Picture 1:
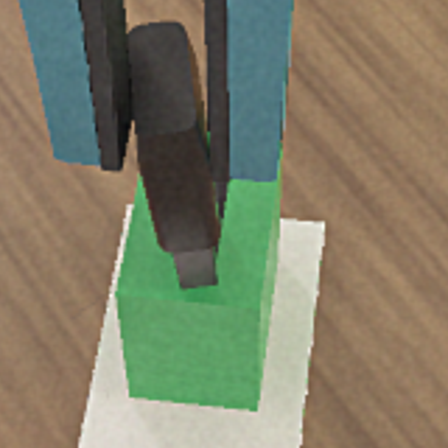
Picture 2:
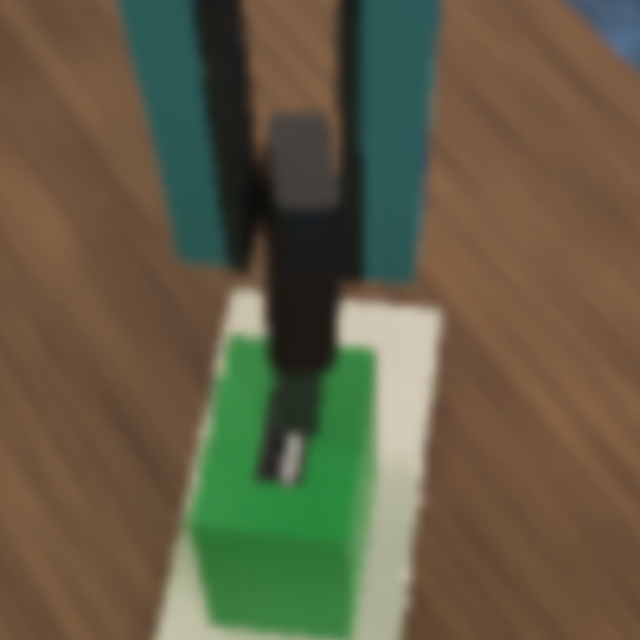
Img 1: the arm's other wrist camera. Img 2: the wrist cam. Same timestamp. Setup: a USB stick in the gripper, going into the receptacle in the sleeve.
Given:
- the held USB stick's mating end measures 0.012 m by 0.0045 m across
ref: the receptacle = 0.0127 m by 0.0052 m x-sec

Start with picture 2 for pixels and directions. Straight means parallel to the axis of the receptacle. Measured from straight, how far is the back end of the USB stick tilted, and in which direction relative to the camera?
6°, away from the camera

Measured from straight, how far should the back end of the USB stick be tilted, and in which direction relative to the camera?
6°, toward the camera

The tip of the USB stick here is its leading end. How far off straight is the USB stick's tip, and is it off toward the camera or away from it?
6°, toward the camera

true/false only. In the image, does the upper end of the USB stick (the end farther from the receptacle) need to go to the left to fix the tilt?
true

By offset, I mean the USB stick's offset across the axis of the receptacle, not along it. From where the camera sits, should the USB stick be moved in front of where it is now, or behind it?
in front

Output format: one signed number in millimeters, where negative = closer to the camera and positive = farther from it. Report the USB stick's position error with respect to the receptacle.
4.4

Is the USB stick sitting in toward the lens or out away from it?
out

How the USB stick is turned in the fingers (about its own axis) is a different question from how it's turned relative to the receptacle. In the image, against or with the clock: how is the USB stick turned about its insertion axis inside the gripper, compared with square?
against the clock

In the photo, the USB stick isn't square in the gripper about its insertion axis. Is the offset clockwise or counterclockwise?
Counterclockwise

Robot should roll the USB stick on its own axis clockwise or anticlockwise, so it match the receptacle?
clockwise

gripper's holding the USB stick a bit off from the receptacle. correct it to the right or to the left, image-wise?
to the left
